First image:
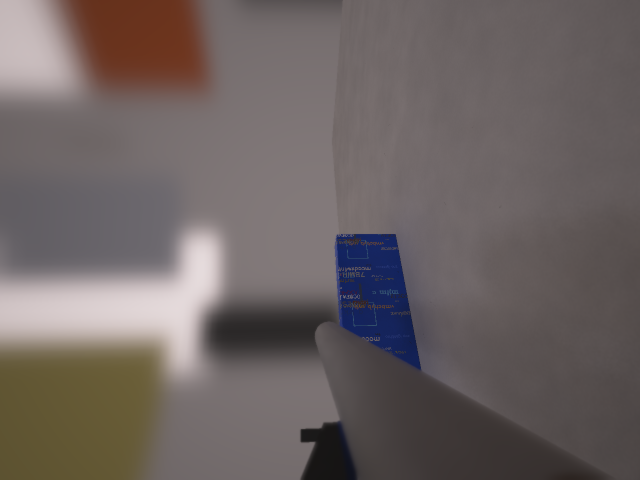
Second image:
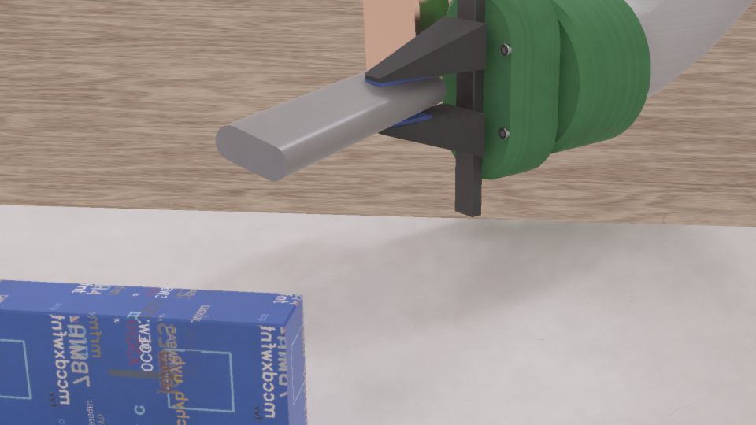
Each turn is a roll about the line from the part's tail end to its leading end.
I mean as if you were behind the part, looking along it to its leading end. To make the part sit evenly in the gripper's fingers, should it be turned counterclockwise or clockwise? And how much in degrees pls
clockwise, 17.1°
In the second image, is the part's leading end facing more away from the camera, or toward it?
toward
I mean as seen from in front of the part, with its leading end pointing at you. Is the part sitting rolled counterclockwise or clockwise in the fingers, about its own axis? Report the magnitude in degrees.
clockwise, 17.1°
